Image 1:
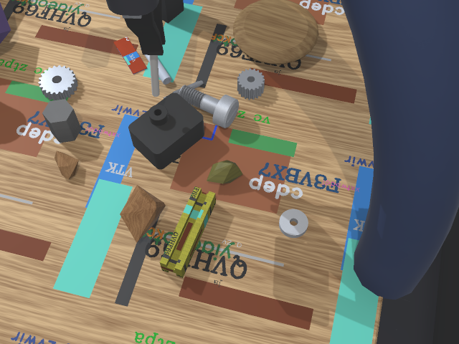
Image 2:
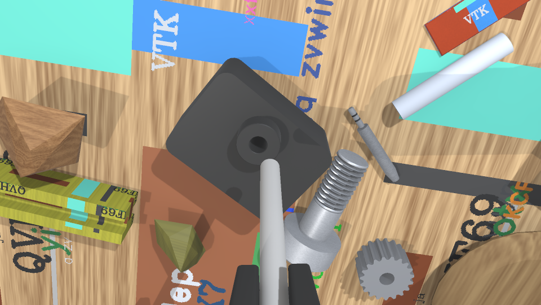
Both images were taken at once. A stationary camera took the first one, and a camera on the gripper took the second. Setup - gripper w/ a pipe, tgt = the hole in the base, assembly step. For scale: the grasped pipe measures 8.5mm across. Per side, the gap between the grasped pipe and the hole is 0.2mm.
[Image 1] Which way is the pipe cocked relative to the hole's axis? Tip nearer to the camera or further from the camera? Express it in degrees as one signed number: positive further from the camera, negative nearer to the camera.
-1

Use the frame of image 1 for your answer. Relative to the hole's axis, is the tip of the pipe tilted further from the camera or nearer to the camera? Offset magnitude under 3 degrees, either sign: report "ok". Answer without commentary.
ok

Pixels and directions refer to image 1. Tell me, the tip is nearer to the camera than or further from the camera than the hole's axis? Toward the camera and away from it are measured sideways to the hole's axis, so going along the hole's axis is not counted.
Further

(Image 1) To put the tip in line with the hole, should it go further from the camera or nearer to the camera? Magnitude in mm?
6.4 mm nearer

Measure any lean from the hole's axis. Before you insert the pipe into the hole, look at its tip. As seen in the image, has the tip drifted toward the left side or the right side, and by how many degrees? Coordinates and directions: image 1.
The left side, 4 degrees

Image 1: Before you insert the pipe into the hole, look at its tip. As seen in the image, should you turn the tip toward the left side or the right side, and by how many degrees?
The right side, 4 degrees
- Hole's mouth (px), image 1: [157, 112]
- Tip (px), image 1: [155, 93]
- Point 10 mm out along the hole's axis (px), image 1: [156, 107]
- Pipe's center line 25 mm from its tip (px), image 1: [154, 79]
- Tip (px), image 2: [269, 167]
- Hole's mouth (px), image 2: [258, 145]
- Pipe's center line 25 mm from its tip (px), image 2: [270, 198]
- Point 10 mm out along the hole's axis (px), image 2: [257, 153]
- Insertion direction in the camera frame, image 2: [0.03, -0.41, 0.91]
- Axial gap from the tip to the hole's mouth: 26.7 mm
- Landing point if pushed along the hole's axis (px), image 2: [271, 144]
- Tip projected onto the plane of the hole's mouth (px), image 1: [158, 107]
